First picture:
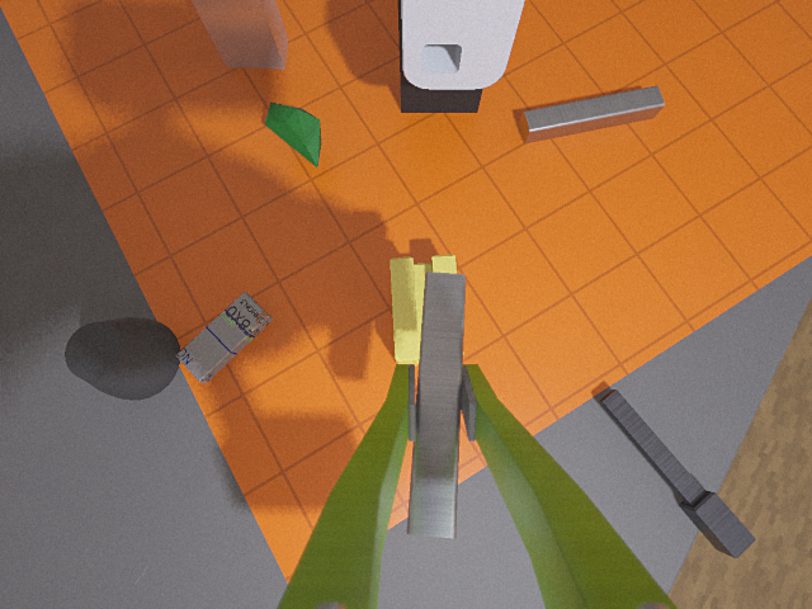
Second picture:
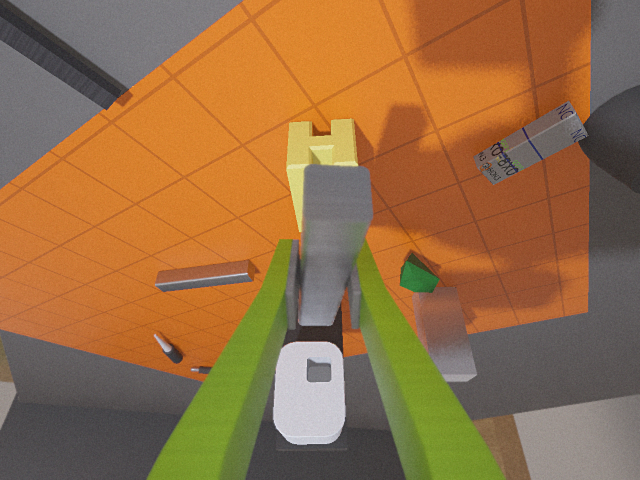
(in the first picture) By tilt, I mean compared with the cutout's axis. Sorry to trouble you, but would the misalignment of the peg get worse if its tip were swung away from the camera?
Yes

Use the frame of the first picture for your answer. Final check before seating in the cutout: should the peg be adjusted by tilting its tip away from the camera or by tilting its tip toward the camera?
It should be adjusted by tilting its tip 7° toward the camera.

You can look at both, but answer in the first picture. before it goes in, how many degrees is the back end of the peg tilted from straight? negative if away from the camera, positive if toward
+7°

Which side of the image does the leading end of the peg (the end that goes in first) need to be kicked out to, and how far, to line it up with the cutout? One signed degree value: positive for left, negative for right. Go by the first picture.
4°

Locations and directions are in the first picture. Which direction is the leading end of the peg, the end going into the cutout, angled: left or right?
right
